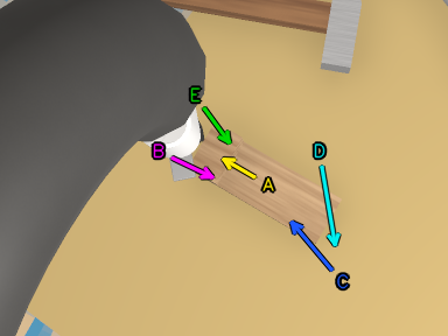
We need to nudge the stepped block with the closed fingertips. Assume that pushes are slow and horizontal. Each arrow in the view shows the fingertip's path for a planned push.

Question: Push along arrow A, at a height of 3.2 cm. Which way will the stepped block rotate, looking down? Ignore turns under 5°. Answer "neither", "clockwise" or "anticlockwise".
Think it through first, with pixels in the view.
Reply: The push goes from (254, 177) to (223, 159).
In the view, it goes mostly left.
The center of mass is at (253, 177).
The push's line passes through the center of mass.
Pushing left, through the center of mass, slides it with almost no turn.
Answer: neither
